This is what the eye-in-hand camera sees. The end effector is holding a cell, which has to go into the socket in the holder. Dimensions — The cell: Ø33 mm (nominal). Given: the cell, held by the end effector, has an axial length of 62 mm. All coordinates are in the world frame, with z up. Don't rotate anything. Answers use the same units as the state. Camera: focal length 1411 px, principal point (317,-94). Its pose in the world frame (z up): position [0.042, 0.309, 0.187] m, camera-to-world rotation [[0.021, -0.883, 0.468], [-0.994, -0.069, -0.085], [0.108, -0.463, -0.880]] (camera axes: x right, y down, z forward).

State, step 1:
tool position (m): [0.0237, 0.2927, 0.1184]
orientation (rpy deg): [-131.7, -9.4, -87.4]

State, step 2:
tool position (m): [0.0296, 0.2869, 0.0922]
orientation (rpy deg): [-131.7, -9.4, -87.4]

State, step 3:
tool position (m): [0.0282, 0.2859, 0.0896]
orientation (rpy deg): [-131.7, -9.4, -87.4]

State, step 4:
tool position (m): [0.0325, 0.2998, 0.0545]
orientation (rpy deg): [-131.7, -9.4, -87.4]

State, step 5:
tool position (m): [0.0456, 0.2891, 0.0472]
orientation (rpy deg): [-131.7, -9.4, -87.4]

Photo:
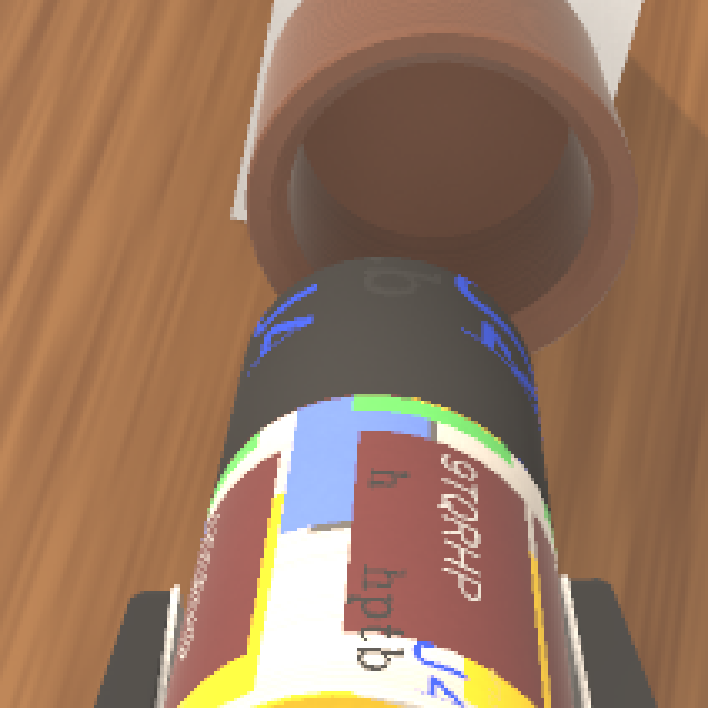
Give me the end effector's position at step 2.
[0.0296, 0.2869, 0.0922]
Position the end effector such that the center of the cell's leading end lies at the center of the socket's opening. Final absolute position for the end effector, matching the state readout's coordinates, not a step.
[0.0626, 0.2851, 0.0599]
